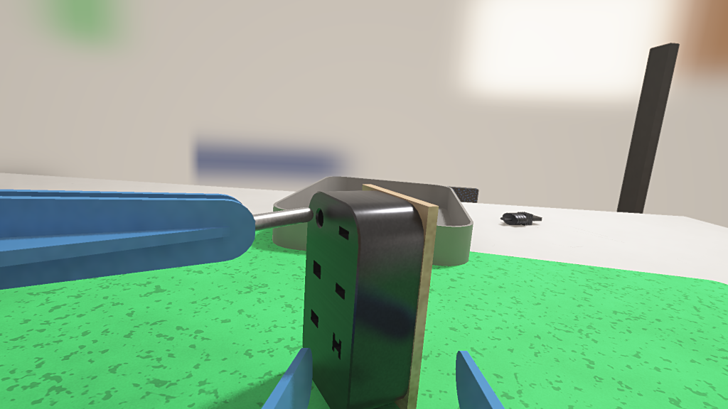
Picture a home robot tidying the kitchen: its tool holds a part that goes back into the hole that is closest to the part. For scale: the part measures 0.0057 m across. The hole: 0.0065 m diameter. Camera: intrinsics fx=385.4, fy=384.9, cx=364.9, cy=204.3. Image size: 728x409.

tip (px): (311, 213)
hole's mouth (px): (319, 218)
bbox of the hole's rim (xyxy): [316, 209, 322, 226]
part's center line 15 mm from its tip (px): (278, 219)
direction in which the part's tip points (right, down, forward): [0.68, -0.11, 0.72]
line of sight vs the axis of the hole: 68 deg
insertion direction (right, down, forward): [0.87, -0.03, 0.49]
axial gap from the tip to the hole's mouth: 3 mm
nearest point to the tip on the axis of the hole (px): (313, 218)
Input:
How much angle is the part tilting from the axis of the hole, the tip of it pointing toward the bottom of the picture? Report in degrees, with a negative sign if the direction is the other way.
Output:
-5
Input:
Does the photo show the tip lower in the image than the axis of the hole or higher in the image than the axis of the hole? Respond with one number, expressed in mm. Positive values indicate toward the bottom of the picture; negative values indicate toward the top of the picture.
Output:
-2
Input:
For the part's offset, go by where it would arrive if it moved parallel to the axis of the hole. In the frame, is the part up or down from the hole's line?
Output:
It's up from the line in the frame.
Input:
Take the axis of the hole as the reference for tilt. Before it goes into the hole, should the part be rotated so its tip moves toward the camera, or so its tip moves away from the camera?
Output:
It should be rotated so its tip moves toward the camera.
